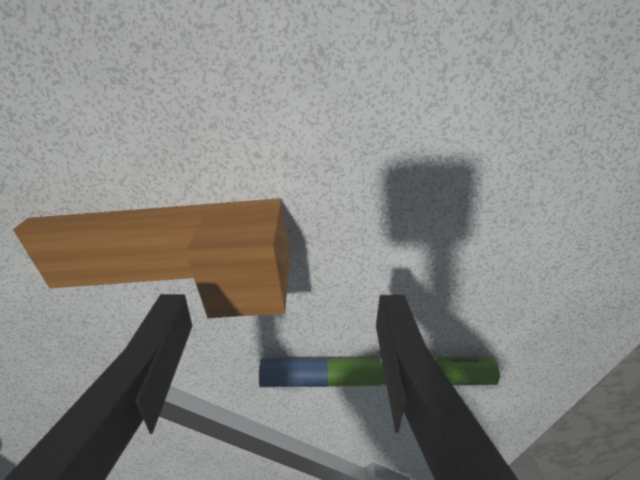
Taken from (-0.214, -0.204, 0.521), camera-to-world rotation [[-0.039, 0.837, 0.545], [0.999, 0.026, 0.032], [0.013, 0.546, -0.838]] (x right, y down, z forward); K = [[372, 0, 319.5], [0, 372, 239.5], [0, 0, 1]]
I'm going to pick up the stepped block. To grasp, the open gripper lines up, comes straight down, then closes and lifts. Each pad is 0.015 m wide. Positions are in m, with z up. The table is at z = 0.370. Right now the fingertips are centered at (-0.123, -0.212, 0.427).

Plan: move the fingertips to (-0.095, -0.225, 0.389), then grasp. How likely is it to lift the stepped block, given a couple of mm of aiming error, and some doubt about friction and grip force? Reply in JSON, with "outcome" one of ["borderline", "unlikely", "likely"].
{"outcome": "unlikely"}
